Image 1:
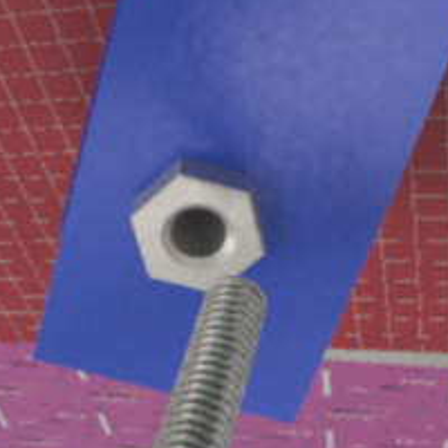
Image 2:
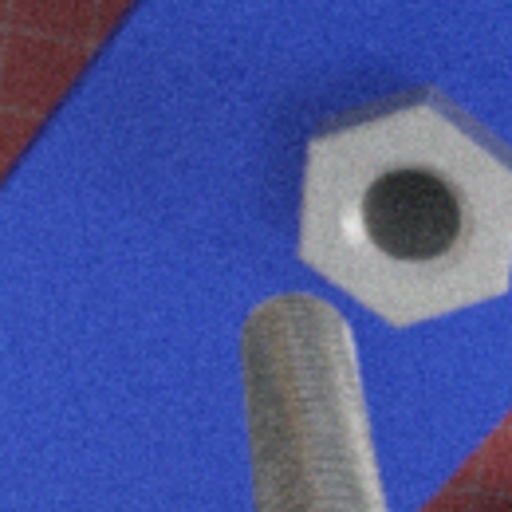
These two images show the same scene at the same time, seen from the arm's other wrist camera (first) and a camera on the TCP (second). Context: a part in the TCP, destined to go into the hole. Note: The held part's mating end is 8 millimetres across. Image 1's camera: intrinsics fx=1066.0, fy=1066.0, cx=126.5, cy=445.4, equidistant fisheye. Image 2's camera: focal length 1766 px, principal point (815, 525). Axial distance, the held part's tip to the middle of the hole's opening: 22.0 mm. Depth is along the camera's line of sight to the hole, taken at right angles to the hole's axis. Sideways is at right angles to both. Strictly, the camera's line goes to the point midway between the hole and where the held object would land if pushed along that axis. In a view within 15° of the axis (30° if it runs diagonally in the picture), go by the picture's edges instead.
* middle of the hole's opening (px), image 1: (198, 237)
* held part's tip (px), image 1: (237, 299)
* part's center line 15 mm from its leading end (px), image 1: (213, 375)
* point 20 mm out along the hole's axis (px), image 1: (193, 311)
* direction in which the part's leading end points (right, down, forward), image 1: [0.26, -0.69, 0.67]
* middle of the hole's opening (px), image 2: (409, 221)
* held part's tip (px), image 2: (294, 338)
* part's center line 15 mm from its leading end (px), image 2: (308, 429)
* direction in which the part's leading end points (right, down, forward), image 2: [-0.30, -0.49, 0.82]
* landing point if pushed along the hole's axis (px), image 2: (331, 229)
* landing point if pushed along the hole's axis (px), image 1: (237, 217)
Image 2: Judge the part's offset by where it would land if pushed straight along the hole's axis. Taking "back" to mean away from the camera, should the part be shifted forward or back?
forward
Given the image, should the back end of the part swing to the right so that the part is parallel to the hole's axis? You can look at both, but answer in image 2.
no
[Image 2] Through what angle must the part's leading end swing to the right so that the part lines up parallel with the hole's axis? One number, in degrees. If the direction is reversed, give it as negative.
11
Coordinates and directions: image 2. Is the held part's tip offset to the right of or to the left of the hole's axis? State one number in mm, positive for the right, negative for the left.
-5.9
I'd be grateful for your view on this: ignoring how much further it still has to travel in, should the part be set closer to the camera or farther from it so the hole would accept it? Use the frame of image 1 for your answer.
farther
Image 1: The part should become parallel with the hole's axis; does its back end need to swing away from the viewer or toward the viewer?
toward
